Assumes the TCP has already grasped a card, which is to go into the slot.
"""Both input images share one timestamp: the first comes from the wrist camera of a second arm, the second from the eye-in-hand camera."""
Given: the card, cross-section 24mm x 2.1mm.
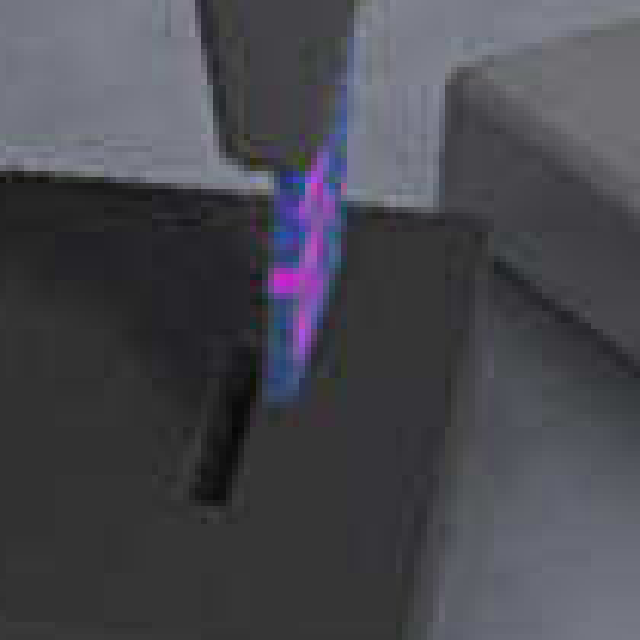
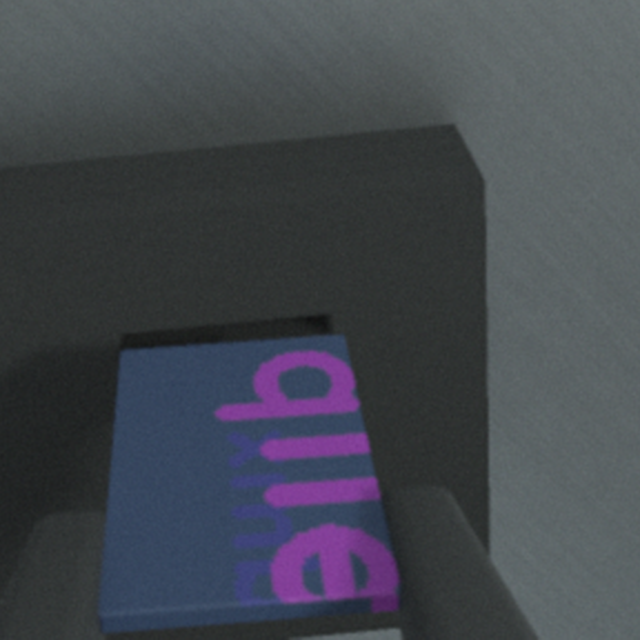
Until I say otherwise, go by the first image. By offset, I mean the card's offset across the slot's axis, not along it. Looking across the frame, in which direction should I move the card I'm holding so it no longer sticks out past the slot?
To the left.
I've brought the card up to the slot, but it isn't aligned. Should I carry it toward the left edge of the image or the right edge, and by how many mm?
The left edge, 5.6 mm
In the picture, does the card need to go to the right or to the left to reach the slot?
It needs to go to the left.
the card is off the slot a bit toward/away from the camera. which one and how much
toward, 1.8 mm
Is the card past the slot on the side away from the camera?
No
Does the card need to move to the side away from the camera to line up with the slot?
Yes
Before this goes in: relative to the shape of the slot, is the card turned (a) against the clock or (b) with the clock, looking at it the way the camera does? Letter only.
b
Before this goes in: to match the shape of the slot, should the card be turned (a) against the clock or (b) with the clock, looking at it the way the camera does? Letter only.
a
